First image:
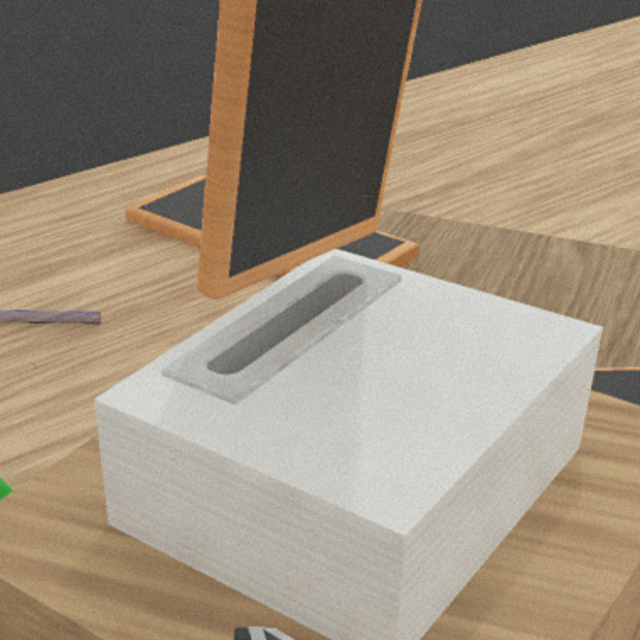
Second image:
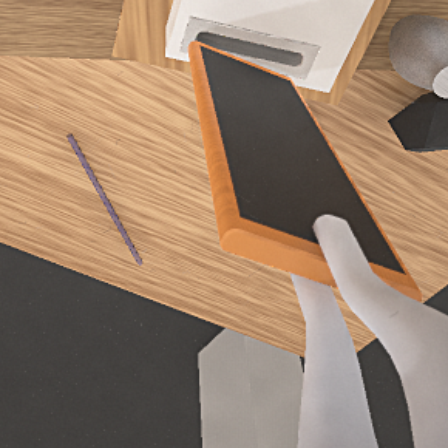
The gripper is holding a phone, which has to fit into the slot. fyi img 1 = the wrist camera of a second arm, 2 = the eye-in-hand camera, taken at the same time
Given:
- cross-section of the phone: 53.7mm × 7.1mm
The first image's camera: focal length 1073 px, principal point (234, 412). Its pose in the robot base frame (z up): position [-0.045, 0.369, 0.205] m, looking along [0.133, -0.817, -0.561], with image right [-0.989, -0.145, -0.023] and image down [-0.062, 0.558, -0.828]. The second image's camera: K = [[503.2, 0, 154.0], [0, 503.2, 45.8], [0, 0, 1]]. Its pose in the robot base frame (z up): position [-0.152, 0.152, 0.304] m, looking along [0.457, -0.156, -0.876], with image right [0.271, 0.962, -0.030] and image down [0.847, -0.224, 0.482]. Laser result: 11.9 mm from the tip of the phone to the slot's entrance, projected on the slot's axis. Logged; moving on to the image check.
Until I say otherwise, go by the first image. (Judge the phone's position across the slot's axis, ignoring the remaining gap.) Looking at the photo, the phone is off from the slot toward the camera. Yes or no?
No

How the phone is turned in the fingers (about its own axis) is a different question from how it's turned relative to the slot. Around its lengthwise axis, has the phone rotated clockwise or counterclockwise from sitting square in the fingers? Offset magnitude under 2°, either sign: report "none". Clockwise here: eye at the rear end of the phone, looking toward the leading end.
none

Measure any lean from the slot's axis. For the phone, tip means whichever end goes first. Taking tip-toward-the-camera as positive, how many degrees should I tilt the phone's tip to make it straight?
4 degrees

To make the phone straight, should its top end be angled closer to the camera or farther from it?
It should be angled farther from the camera.

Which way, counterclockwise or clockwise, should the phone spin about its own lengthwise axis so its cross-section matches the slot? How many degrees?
counterclockwise, 9°

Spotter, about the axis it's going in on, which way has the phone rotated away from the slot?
Clockwise

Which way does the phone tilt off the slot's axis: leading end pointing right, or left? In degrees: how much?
left, 7°

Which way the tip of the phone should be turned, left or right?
It should be turned to the right.

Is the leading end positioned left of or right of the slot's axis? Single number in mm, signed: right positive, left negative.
0
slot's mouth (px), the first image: (289, 318)
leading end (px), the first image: (291, 258)
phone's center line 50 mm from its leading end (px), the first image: (323, 35)
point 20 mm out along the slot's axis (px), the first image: (290, 236)
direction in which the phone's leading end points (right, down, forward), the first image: [-0.09, 0.77, 0.63]
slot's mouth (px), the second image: (249, 49)
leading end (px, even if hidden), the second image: (240, 65)
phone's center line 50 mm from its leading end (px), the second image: (261, 117)
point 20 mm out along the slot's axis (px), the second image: (255, 71)
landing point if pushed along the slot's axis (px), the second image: (237, 53)
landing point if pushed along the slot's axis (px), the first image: (291, 305)

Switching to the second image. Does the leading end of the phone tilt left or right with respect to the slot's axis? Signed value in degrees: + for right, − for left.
-4
